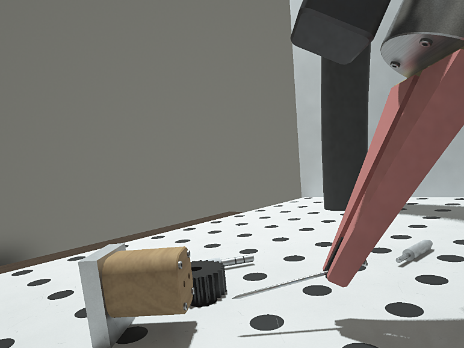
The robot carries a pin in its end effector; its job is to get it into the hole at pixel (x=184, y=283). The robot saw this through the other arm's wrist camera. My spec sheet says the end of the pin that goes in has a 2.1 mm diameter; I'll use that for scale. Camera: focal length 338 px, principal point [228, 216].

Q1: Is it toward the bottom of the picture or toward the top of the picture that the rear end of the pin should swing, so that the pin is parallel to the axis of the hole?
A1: down
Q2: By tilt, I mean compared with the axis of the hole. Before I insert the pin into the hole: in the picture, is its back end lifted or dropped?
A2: Lifted
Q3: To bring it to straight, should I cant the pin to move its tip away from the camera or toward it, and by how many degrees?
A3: Tip away from the camera, 3°
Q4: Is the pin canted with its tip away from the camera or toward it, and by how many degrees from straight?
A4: Tip toward the camera, 3°
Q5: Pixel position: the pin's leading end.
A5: [231, 298]
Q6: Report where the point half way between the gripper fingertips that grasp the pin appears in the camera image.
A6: [333, 279]
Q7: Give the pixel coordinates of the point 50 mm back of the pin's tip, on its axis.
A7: [322, 273]
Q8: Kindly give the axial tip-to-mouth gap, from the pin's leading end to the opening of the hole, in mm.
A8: 25 mm
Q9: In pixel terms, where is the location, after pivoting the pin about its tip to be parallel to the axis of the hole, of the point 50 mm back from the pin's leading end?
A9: [328, 293]
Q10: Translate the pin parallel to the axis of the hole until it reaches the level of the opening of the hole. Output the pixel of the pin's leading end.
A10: [186, 301]
